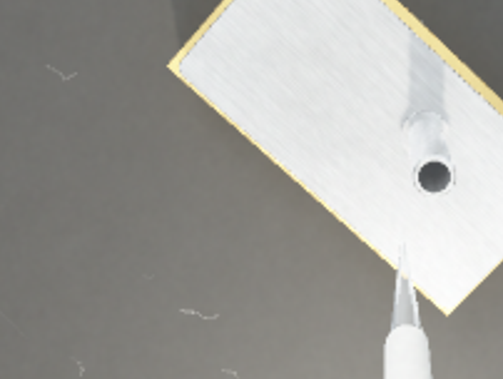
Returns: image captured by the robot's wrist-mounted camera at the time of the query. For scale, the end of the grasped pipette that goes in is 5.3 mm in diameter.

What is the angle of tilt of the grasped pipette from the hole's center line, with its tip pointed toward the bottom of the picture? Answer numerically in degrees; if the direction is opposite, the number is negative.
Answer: 0
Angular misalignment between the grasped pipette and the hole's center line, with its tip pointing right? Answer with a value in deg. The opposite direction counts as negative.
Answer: 0
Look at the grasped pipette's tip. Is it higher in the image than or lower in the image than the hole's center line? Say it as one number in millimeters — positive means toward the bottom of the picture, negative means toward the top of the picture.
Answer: 12.1
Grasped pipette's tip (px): [402, 243]
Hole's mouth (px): [434, 176]
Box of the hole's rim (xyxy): [418, 160, 450, 192]
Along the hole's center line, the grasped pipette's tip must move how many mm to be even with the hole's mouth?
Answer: Hard to tell from nearly end-on: probably 1 to 21 mm. A look from the side would settle it.
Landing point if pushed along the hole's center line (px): [402, 229]
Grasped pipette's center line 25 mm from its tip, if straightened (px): [404, 281]
